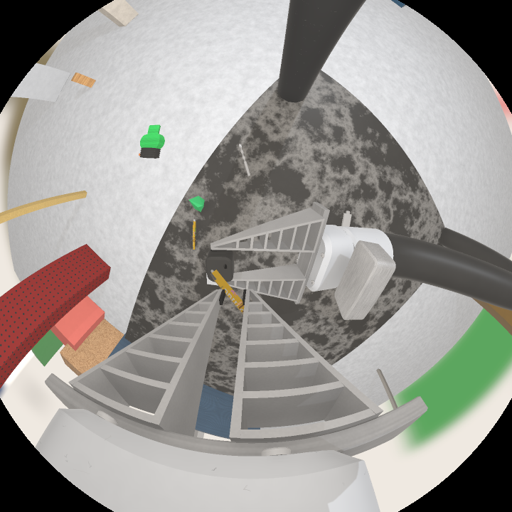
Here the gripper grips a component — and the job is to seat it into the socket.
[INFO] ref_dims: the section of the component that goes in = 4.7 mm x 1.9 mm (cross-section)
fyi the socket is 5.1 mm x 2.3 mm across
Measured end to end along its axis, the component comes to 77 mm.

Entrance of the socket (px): (225, 266)
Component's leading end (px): (212, 271)
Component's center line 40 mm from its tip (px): (238, 302)
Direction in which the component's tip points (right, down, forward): [-0.58, -0.43, 0.70]
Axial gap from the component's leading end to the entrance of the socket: 12.1 mm
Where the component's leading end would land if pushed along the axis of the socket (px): (215, 262)
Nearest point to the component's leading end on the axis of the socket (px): (223, 275)

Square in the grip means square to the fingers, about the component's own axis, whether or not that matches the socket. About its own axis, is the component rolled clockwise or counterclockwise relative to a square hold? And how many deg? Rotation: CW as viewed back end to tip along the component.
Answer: Unclear from this view: somewhere between 2° clockwise and 52° counterclockwise. I'd look again from closer, or from another side.

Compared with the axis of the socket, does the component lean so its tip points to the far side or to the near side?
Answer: Far side

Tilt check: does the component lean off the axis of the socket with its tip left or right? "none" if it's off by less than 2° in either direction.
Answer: Left

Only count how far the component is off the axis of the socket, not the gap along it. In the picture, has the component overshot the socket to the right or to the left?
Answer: It has overshot to the left.

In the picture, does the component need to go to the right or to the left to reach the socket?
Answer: It needs to go to the right.

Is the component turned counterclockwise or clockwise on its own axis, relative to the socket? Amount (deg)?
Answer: Unclear from this view: somewhere between 2° clockwise and 52° counterclockwise. I'd look again from closer, or from another side.

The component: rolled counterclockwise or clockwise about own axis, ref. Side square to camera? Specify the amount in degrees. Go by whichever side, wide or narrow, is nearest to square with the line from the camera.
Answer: Hard to tell from this view: somewhere between 15° clockwise and 39° counterclockwise. I'd look again from closer, or from another side.
